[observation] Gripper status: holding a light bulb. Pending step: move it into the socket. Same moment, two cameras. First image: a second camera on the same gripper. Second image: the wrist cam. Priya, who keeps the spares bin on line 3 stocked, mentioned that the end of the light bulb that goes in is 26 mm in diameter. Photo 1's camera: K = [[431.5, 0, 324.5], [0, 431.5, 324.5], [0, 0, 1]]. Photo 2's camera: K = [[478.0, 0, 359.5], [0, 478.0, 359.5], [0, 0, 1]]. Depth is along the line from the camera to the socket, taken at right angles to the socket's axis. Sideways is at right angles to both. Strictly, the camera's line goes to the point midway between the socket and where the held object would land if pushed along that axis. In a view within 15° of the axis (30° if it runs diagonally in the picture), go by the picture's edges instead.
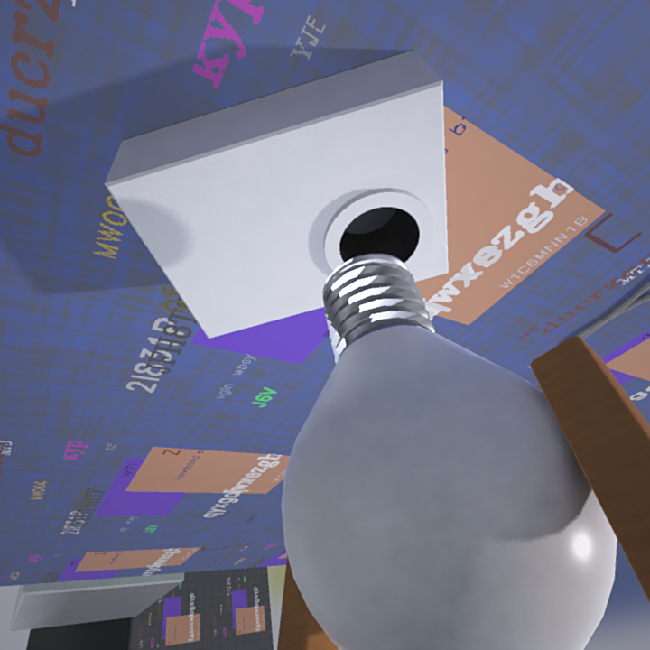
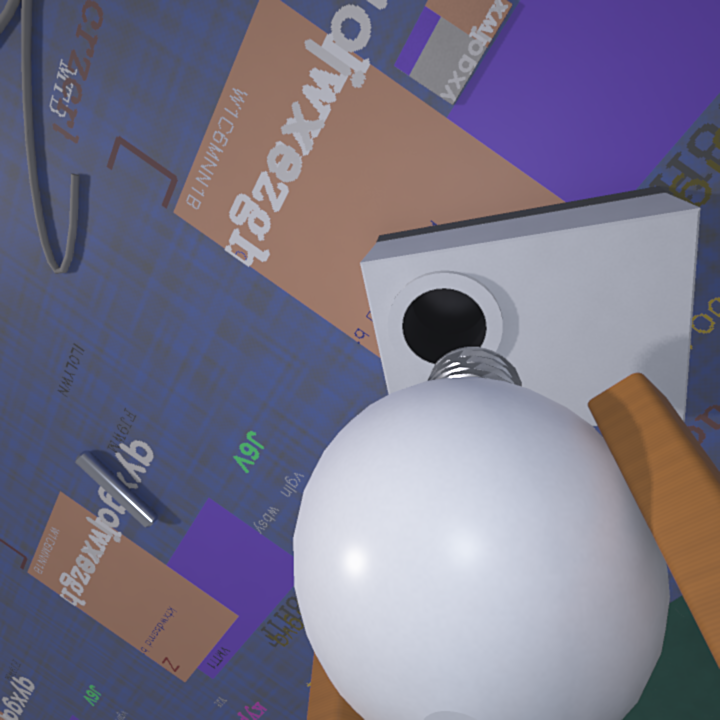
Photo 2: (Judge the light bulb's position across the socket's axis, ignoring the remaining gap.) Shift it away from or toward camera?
Toward
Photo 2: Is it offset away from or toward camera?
Away
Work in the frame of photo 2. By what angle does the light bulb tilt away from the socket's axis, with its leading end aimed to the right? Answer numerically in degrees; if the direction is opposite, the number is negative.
0
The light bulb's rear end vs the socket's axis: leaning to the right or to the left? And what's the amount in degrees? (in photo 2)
0°
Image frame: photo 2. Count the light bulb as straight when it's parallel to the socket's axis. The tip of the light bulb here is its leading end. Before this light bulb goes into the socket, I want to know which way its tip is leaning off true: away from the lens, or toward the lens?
Away from the lens
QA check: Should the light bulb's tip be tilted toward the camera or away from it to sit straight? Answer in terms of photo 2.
The tip should be tilted 3° toward the camera.
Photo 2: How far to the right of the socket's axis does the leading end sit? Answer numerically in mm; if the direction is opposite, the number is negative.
10.6
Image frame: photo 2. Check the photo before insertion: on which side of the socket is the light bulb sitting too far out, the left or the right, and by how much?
The right, 10.6 mm
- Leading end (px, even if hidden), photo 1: [366, 287]
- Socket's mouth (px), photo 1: [379, 243]
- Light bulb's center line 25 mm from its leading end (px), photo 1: [388, 358]
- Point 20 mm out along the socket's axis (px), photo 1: [395, 281]
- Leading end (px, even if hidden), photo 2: [473, 387]
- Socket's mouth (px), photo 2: [443, 328]
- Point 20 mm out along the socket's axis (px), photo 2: [438, 355]
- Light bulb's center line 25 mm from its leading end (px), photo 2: [470, 436]
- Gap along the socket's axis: 27.0 mm
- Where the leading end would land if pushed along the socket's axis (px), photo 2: [474, 346]
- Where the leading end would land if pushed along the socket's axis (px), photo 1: [348, 232]
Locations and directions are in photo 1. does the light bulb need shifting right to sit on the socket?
yes
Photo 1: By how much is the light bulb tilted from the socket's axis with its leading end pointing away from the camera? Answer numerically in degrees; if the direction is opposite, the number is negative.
-3
